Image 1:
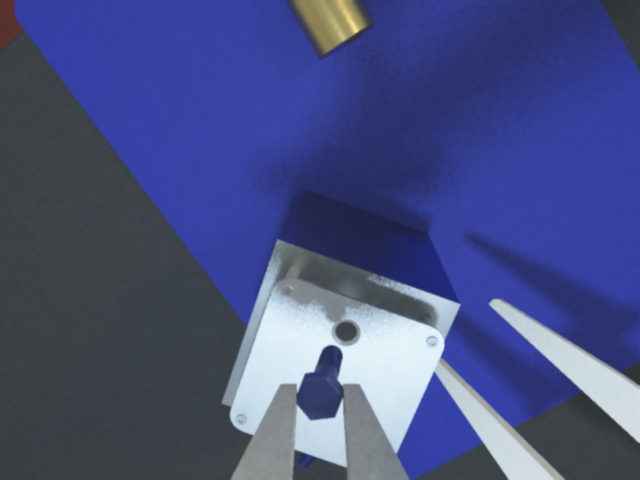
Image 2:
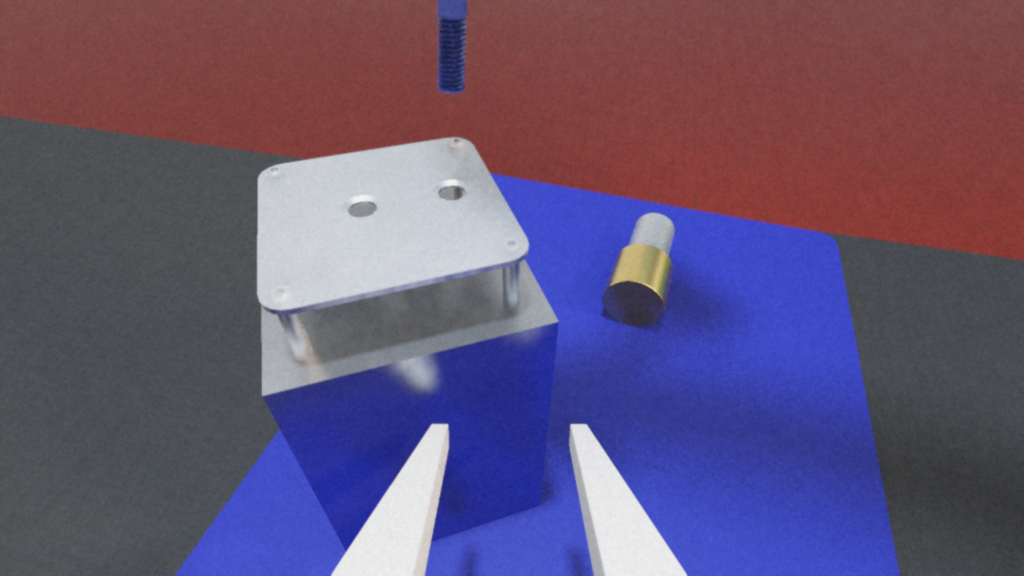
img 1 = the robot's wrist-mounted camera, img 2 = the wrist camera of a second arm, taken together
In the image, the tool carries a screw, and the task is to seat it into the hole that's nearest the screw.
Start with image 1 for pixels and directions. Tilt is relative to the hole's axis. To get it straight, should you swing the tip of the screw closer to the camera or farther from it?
closer

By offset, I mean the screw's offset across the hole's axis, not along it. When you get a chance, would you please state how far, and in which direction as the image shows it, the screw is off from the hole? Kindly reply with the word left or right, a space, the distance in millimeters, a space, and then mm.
left 4.4 mm

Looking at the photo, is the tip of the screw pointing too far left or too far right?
It's pointing too far right.

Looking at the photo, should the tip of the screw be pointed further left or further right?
It should be pointed further left.

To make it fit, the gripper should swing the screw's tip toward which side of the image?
Left

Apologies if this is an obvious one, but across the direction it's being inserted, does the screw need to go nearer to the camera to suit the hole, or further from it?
further
